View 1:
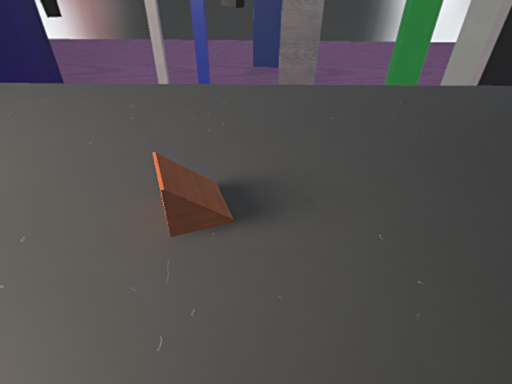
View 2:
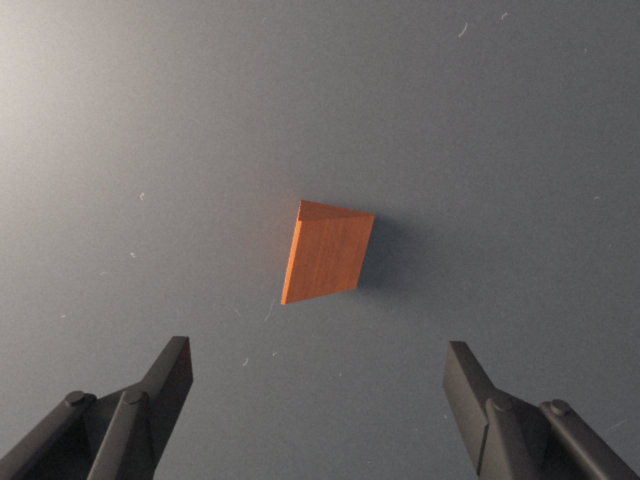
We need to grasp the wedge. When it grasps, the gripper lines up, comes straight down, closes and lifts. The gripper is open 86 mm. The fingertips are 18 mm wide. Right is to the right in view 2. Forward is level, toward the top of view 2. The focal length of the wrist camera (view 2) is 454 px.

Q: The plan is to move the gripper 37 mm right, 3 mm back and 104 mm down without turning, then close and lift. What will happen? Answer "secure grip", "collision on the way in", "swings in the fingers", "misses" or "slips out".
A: collision on the way in

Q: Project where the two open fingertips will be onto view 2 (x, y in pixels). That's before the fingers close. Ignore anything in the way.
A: [309, 250] and [463, 253]

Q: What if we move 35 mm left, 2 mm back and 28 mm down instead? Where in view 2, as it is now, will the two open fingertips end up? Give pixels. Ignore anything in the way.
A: [124, 321] and [339, 325]
